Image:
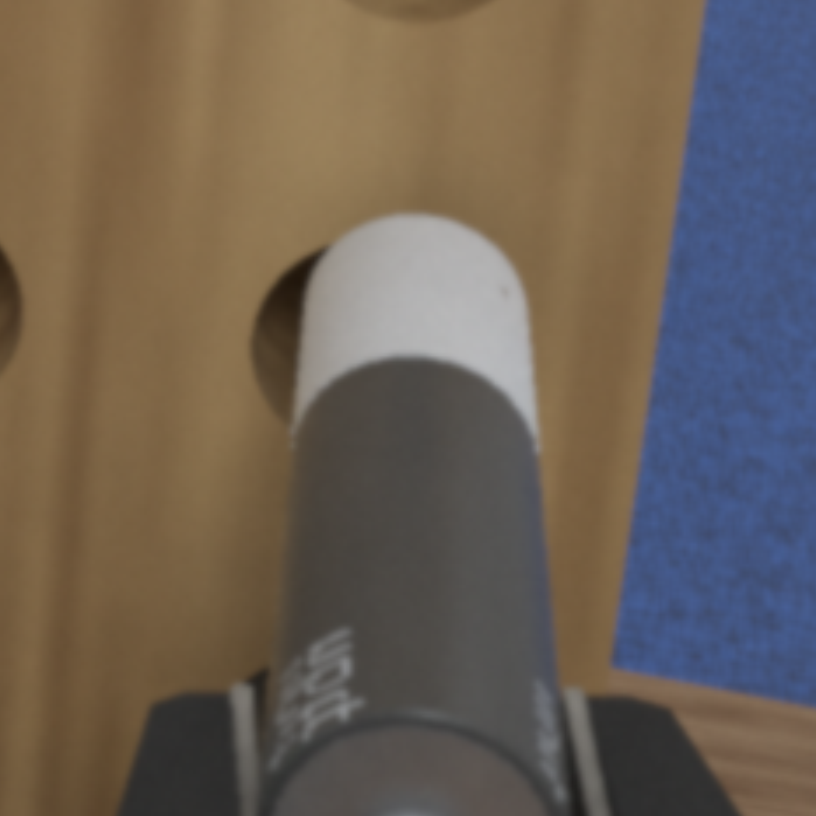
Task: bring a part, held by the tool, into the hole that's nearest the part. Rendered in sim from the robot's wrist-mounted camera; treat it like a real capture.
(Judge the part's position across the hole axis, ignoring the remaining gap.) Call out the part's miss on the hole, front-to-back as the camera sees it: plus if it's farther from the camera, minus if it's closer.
-4 mm

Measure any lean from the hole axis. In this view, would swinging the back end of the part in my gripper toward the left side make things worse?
Yes

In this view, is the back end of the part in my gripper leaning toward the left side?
Yes

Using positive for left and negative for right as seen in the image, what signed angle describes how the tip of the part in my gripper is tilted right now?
-5°

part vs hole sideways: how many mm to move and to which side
3 mm, left

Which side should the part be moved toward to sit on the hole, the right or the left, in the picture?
left

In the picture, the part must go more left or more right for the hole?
More left
